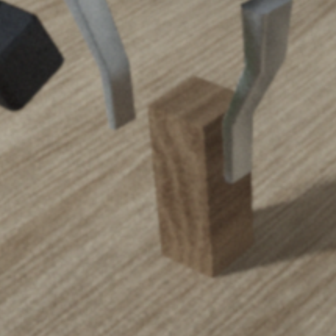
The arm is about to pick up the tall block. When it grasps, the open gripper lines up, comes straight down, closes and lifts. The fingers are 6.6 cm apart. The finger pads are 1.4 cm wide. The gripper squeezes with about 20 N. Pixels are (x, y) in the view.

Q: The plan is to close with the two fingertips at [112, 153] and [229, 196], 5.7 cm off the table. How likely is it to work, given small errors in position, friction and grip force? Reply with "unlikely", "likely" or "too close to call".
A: too close to call
